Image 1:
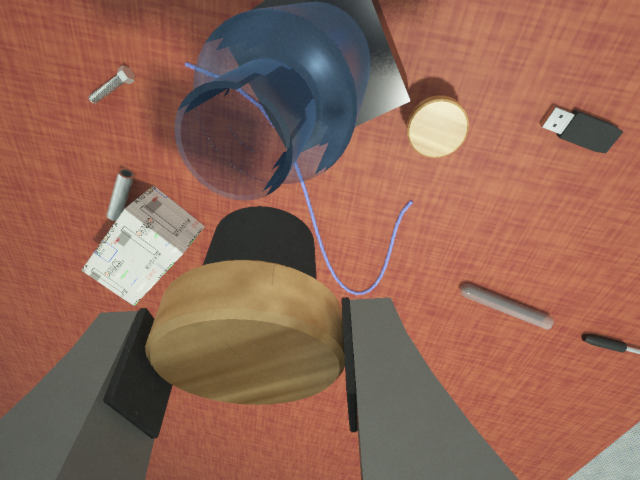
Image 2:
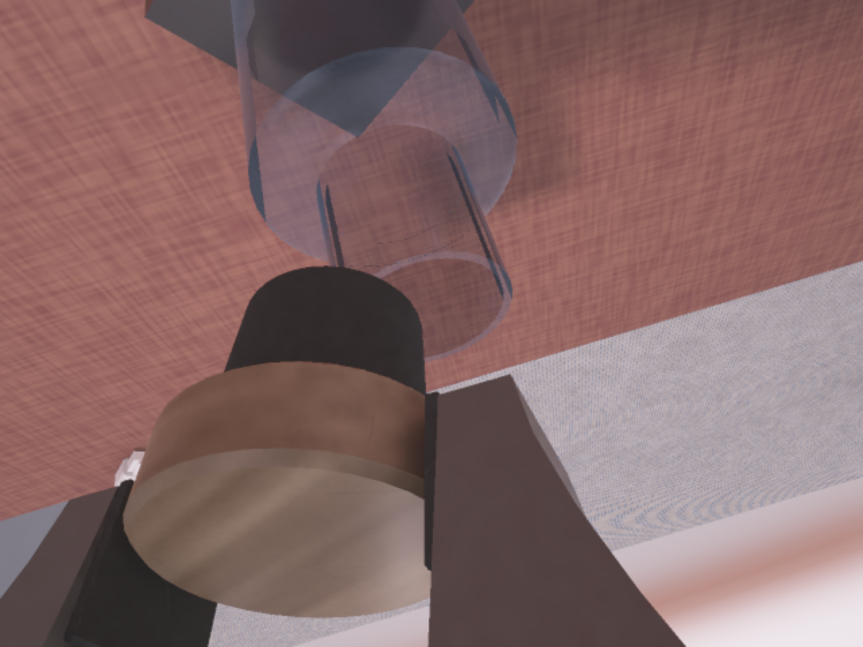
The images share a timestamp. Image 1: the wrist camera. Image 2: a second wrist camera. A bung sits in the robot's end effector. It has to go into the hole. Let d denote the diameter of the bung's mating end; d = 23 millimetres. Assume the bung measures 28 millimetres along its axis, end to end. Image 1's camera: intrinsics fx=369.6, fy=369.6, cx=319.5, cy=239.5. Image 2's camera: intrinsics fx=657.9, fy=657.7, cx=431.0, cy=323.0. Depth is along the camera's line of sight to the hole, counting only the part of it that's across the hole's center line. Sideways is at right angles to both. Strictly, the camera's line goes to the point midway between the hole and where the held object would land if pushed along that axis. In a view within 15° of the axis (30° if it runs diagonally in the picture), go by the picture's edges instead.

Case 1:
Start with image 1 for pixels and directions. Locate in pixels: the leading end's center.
[264, 244]
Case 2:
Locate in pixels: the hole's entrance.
[233, 146]
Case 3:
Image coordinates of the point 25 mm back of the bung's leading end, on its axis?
[249, 350]
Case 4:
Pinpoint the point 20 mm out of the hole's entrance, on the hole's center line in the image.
[191, 185]
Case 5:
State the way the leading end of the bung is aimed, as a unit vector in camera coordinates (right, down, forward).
[0.00, -0.71, 0.70]
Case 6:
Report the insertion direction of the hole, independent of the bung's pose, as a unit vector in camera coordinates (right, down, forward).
[0.17, -0.55, 0.82]
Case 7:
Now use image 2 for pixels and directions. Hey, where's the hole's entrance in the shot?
[428, 313]
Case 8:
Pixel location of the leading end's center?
[334, 332]
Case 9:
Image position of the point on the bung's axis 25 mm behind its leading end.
[308, 521]
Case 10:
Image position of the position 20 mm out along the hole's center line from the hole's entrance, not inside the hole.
[462, 428]
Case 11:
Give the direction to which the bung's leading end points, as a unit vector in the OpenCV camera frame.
[0.00, -0.71, 0.70]
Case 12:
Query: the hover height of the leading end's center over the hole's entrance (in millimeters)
10.6 mm
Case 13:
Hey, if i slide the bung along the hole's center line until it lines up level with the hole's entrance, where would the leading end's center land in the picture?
[322, 269]
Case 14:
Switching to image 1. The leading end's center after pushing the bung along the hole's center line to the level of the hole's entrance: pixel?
[277, 219]
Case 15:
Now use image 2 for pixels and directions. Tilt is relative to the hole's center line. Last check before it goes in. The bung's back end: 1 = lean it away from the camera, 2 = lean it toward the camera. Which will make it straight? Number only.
1
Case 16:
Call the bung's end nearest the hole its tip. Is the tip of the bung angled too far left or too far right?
Too far right
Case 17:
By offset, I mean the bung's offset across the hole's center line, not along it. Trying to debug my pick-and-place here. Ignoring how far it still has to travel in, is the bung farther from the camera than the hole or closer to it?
Closer
